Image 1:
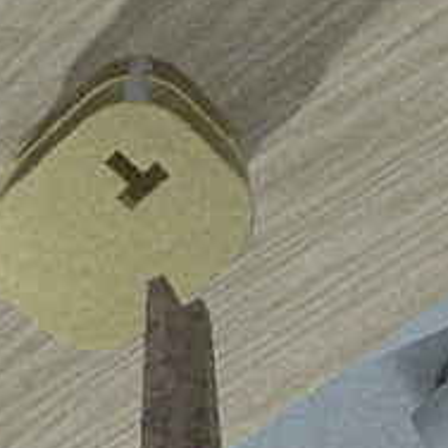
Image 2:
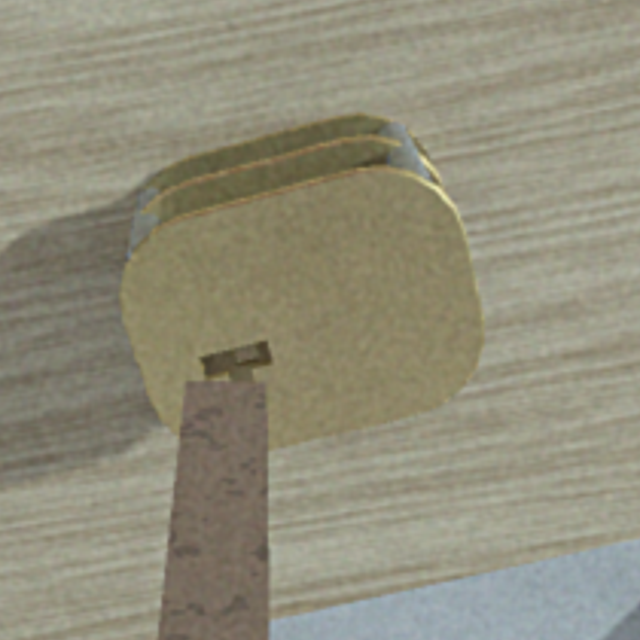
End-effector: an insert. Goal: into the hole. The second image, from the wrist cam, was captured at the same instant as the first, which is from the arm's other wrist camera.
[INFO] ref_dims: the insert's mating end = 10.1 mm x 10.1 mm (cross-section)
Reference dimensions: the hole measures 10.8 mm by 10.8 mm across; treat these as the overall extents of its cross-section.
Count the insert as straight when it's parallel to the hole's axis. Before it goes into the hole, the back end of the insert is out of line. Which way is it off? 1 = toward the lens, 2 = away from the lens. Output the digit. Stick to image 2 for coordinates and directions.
2

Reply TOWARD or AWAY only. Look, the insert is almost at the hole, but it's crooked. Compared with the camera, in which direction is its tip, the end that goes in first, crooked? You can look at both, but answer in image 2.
TOWARD

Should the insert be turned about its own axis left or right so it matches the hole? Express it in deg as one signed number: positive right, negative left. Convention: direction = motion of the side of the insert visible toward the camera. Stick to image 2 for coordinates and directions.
-17

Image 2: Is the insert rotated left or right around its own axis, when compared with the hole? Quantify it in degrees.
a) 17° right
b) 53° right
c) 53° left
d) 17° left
a

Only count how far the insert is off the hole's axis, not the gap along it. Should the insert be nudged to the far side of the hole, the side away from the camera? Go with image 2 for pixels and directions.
Yes

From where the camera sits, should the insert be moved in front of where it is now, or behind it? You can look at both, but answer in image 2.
behind

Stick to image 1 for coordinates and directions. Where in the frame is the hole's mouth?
(131, 175)

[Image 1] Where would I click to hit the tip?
(169, 300)

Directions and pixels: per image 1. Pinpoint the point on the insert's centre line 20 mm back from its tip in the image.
(169, 368)

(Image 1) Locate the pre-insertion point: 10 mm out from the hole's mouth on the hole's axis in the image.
(128, 198)

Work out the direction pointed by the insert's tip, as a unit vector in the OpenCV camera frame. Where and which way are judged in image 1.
[0.00, -0.39, 0.92]

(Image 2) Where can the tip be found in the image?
(225, 414)

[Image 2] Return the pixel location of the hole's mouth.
(241, 379)

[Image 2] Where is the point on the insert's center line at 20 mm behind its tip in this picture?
(221, 507)

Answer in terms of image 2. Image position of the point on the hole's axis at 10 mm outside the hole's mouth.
(242, 411)

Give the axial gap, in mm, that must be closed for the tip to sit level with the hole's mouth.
30.7 mm

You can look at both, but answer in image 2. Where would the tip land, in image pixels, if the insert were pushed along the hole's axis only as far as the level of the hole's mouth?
(224, 313)

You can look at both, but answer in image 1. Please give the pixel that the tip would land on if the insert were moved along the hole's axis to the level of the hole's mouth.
(170, 215)
